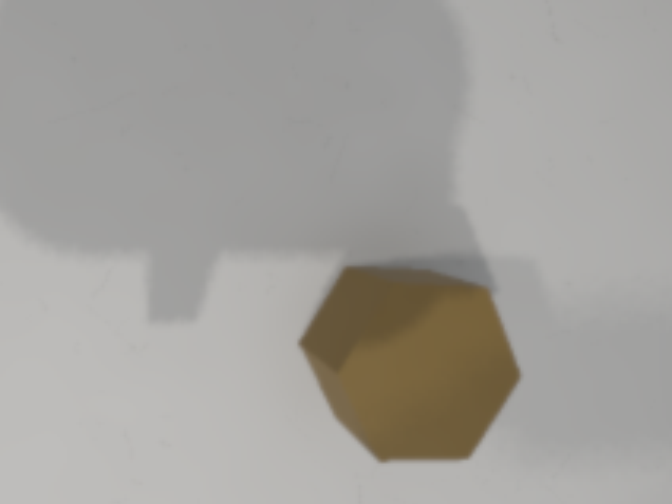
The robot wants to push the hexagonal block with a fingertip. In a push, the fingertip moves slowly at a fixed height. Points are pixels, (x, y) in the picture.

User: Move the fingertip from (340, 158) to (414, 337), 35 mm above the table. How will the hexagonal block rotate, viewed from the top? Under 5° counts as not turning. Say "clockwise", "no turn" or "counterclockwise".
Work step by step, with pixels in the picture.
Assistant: In the picture, it goes mostly down.
The center of mass is at (406, 358). Projected to the push's height, it's at (423, 368).
The push's line passes through the center of mass.
Pushing down, through the center of mass, slides it with almost no turn.
Answer: no turn
